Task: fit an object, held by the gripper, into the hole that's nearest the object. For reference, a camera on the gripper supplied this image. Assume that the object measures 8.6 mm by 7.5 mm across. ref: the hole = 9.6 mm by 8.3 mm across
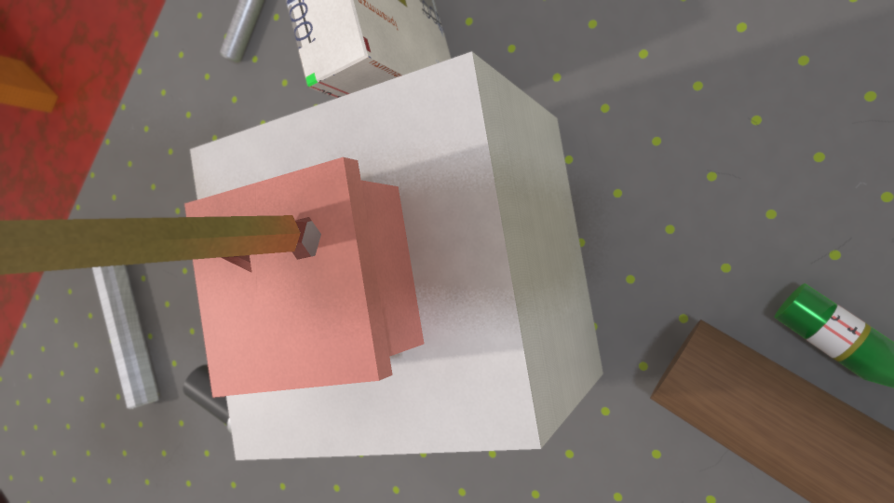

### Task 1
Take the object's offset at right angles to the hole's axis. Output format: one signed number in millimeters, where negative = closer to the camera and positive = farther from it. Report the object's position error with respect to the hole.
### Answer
1.8
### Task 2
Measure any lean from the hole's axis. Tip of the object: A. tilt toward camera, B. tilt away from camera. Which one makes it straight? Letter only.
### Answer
B
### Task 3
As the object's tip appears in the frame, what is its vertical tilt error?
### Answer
Tip tilted up
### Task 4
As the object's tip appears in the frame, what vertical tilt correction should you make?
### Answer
Tip tilted down
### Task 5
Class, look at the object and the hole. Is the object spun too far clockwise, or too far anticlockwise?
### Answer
clockwise
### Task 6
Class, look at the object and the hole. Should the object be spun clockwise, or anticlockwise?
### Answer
anticlockwise
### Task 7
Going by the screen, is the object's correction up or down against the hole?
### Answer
The correction is down on the screen.
